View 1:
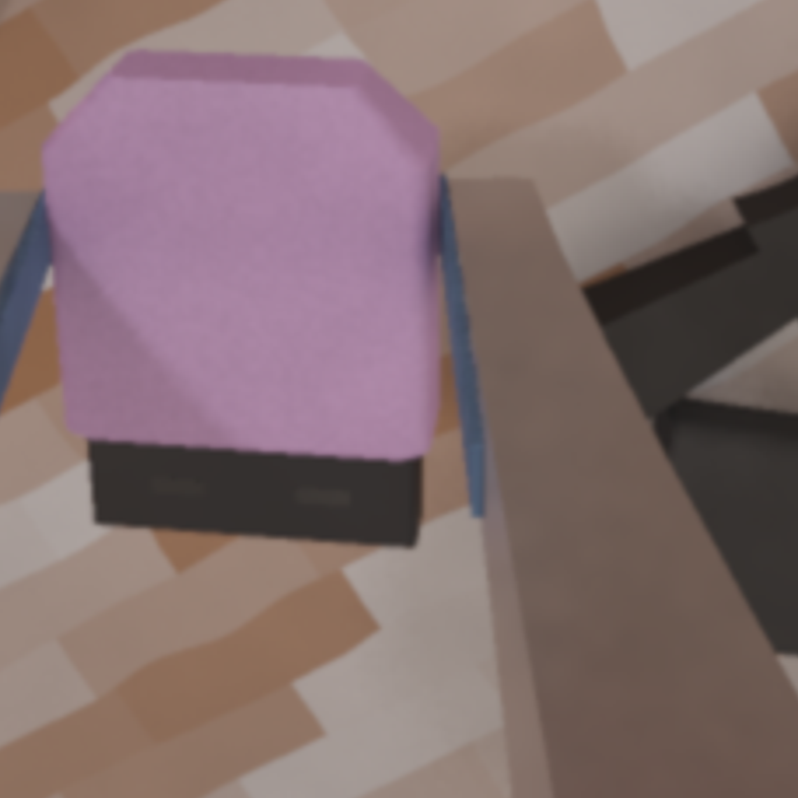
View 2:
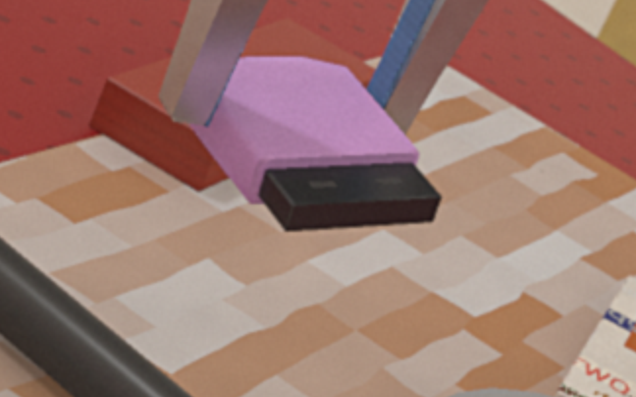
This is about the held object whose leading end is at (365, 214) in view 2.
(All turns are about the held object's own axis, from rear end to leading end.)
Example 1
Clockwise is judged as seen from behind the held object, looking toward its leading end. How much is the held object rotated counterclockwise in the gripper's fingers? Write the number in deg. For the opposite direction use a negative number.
-9.6

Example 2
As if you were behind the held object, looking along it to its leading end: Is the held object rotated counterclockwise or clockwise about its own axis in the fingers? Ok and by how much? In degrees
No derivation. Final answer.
clockwise, 9.6°
